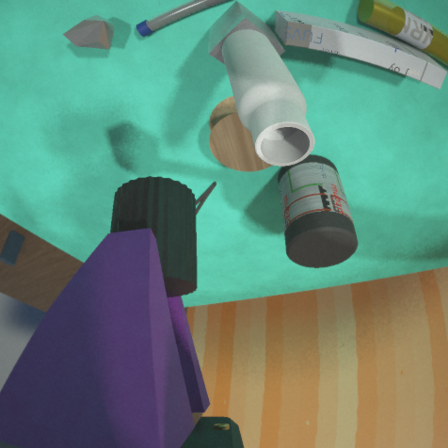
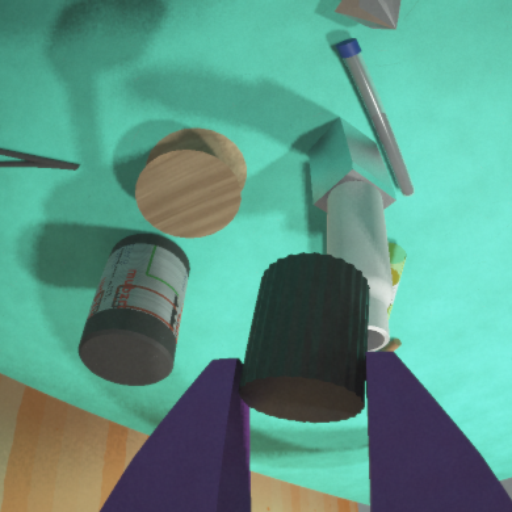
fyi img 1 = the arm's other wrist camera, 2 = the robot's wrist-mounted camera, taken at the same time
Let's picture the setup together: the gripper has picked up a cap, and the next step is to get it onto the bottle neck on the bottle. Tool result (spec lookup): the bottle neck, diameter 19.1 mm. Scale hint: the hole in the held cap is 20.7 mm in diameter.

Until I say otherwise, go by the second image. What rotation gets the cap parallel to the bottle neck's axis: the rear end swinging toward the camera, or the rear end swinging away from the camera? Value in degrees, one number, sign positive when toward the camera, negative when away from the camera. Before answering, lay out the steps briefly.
If it were straight, the cap would be seen about 53° from end-on
It's seen about 53° from end-on
Its rear end leans 53 - 53 = 0°
Answer: 0
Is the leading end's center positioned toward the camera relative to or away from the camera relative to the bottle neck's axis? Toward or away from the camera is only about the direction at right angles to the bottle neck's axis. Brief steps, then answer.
The second image: leading end at [315, 289], bottle neck at [362, 340]
The first image: leading end at [154, 200], bottle neck at [285, 146]
Let g be the gap along the axis, d the offset away from the second image's camera, and s the offset to the right in the second image
s ≈ -13.1 mm
In the second image it looks -13.1 mm out along the axis: 0.87 g + 0.49 d + 0.03 s = -13.1
In the first image it looks -43.9 mm across the axis (right is positive): 0.92 d + 0.39 s = -43.9
Solving: g = 9.1 mm, d = -42.2 mm
Answer: toward
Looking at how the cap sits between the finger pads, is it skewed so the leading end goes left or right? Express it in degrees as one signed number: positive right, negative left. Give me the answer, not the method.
5
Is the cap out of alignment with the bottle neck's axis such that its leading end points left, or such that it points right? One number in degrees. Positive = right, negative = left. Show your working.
Leading end at [315, 289]
20 mm back along its center line: [305, 362]
If it were straight, that would be at [313, 363]
The difference has a component of 7.7 px left
At about 4.6 px/mm, that's 7.7 / 4.6 = 1.7 mm
Its rear end leans asin(1.7 / 20) = 5° that way, so its leading end points right
Answer: 5
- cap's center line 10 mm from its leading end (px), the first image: [153, 227]
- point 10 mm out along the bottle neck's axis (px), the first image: [292, 169]
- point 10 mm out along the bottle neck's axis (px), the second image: [363, 366]
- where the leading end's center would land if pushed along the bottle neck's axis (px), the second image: [315, 260]
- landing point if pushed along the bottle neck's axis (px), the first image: [156, 178]
